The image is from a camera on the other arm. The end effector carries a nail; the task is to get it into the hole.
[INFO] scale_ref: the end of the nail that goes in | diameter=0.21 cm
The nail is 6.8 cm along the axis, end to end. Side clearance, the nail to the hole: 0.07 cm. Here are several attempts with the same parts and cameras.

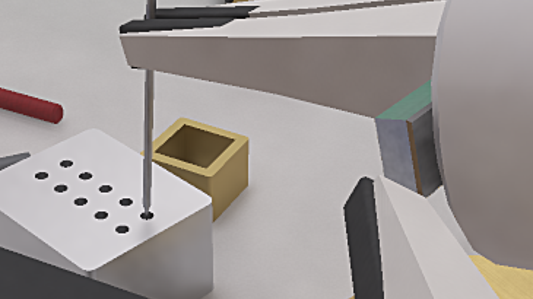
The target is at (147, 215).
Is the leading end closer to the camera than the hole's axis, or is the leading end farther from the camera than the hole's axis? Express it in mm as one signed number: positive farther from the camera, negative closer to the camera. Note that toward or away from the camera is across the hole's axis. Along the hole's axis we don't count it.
-1.0
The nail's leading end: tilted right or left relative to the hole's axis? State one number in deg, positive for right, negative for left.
-5

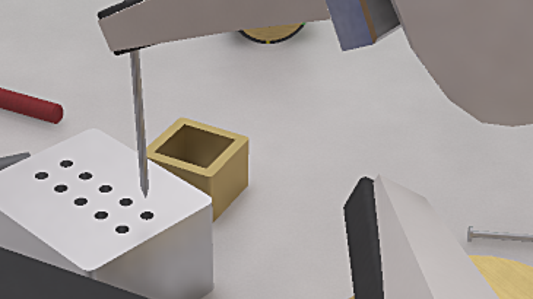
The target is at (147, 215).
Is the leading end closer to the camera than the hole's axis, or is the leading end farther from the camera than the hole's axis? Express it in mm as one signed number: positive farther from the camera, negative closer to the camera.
0.0
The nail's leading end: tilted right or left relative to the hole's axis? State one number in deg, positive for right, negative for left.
0

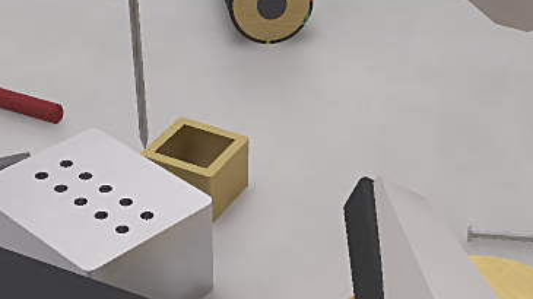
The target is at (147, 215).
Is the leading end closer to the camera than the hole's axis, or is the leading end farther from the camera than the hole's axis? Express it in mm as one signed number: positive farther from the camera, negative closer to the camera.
3.5
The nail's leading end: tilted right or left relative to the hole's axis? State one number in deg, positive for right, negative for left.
0
